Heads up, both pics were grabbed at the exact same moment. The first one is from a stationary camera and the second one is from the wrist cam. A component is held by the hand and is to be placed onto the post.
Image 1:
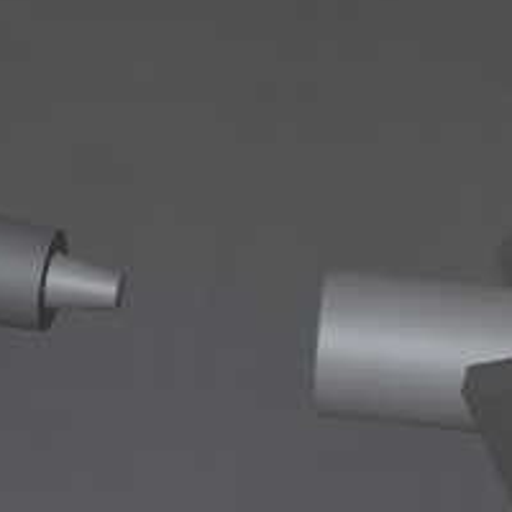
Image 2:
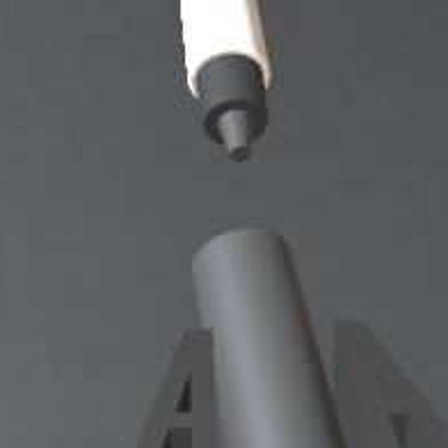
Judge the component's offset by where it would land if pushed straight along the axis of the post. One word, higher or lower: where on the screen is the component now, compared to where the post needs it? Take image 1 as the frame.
lower
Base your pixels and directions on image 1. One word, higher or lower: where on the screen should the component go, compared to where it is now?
higher
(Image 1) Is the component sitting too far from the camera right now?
No
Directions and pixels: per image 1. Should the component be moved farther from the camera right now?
Yes
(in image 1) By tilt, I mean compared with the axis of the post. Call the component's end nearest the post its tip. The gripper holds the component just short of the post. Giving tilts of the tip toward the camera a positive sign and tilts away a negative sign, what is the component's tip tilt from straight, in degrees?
+2°
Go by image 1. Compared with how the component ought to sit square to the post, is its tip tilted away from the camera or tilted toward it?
Toward it
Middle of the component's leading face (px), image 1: (321, 341)
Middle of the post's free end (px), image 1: (120, 292)
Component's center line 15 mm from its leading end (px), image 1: (453, 355)
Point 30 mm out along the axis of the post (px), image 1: (373, 336)
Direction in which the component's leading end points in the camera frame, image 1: [-0.98, -0.07, 0.18]
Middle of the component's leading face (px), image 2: (241, 260)
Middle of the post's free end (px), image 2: (240, 154)
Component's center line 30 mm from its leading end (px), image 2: (278, 416)
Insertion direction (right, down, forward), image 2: [-0.05, -0.61, 0.79]
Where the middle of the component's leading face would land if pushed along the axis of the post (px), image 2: (227, 155)
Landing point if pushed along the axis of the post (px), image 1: (114, 305)
